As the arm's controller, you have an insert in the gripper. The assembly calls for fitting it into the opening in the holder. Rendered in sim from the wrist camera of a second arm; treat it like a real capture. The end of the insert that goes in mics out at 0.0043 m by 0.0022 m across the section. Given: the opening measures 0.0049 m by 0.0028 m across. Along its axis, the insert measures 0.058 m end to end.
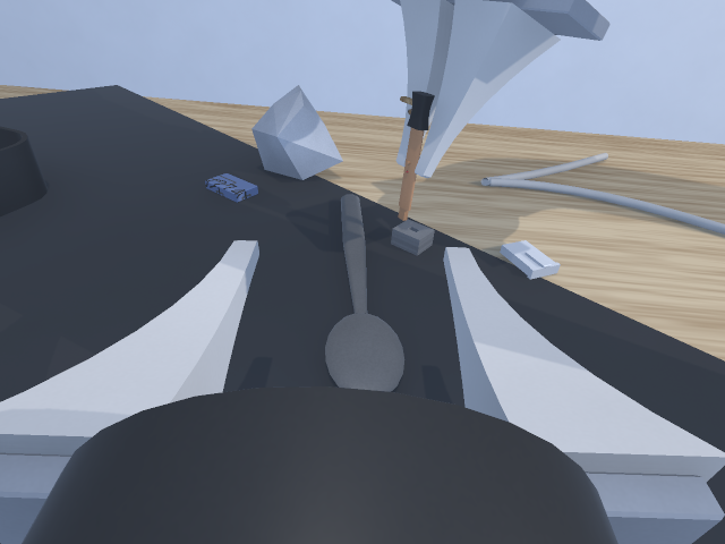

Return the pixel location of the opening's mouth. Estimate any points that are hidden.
[413, 229]

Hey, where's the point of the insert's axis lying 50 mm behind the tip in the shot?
[420, 113]

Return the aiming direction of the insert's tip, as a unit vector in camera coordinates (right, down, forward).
[-0.11, 0.85, 0.52]

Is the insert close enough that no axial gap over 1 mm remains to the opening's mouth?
No

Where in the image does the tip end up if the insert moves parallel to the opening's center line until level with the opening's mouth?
[401, 228]

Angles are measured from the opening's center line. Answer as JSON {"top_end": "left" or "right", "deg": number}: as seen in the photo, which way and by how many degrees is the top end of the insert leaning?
{"top_end": "right", "deg": 2}

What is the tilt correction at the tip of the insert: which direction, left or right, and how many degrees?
Right, 2°

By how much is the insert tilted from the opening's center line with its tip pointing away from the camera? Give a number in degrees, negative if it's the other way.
-4

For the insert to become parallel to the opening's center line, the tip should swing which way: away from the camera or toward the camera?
Away

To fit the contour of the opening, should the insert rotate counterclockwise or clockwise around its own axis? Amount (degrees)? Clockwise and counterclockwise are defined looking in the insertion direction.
Hard to tell from this view: somewhere between 28° clockwise and 32° counterclockwise. I'd look again from closer, or from another side.

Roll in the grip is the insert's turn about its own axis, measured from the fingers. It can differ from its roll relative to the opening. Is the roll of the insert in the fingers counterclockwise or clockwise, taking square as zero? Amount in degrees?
Hard to tell from this view: somewhere between 41° clockwise and 18° counterclockwise. I'd look again from closer, or from another side.
